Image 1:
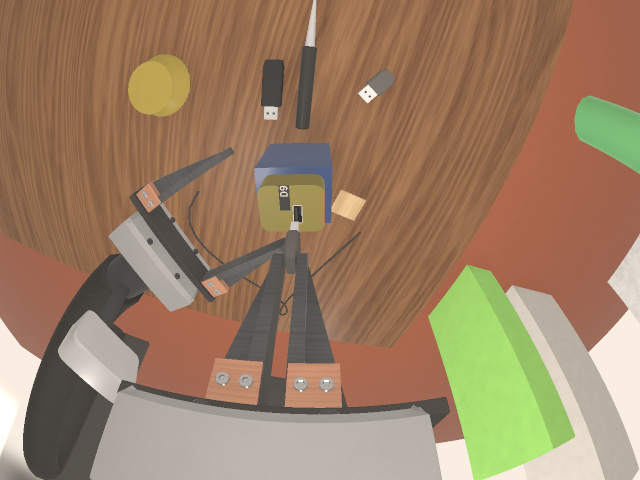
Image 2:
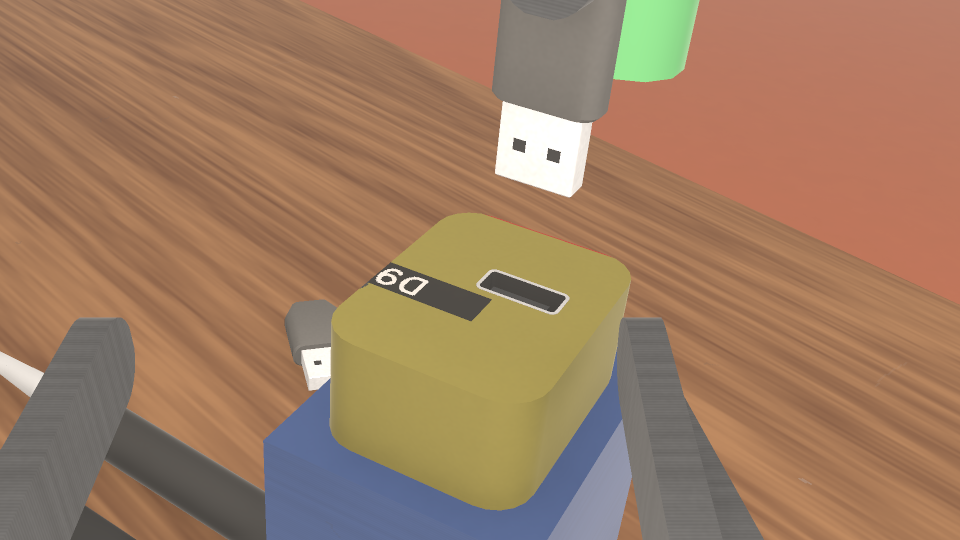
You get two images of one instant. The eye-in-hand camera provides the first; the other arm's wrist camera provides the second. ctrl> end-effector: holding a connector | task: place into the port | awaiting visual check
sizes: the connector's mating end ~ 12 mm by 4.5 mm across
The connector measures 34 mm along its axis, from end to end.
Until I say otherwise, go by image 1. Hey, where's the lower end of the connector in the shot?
[295, 230]
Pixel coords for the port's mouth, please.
[297, 214]
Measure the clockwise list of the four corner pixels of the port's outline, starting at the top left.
[293, 205], [301, 205], [302, 222], [294, 222]
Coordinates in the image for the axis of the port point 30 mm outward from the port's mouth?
[294, 240]
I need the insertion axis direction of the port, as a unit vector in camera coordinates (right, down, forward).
[0.00, -0.56, 0.83]
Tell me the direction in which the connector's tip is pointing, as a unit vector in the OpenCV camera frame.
[0.00, -0.56, 0.83]
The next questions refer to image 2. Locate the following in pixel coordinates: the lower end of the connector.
[538, 180]
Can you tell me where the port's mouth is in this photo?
[522, 291]
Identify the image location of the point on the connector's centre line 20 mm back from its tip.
[556, 47]
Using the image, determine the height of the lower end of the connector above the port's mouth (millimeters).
19 mm
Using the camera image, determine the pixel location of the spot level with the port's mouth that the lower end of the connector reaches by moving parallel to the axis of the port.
[522, 291]
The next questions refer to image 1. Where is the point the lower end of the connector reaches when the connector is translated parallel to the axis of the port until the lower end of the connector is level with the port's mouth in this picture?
[297, 214]
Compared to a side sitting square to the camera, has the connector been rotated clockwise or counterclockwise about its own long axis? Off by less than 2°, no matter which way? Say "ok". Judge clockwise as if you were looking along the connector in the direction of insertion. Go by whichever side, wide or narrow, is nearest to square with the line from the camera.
Counterclockwise
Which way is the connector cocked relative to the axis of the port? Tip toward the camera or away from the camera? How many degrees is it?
0.0°
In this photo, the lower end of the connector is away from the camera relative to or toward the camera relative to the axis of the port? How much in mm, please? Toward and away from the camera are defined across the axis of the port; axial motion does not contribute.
0 mm
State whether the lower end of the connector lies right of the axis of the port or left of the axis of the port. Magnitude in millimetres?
0 mm
